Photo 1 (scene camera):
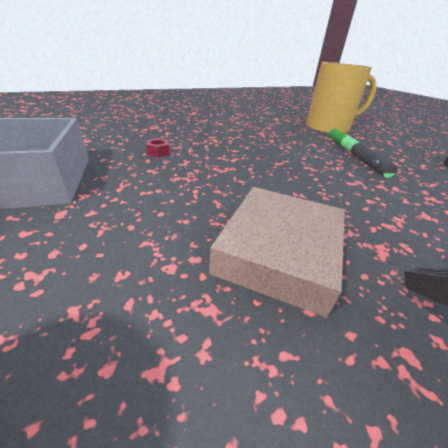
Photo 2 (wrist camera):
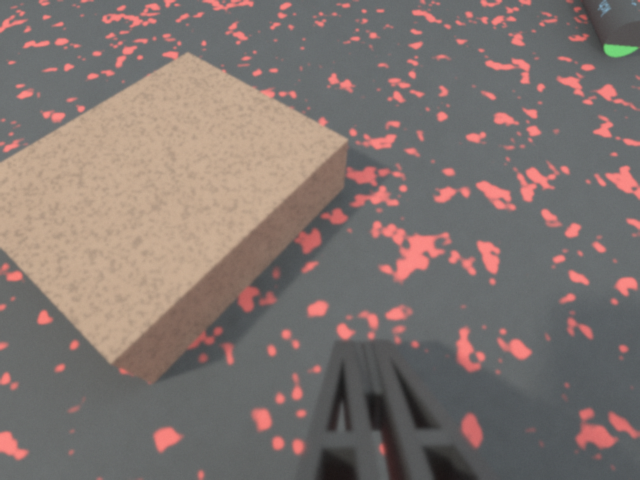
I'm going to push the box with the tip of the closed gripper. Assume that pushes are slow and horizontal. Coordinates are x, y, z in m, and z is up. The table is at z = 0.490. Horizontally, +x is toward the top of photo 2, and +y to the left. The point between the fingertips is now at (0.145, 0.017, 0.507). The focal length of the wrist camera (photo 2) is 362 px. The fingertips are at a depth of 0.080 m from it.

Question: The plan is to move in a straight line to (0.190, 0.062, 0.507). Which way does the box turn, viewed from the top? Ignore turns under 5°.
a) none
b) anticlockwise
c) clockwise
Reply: a

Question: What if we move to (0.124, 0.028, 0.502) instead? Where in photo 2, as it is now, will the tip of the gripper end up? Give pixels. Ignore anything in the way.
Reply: (309, 470)

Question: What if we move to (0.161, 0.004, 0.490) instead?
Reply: (399, 318)
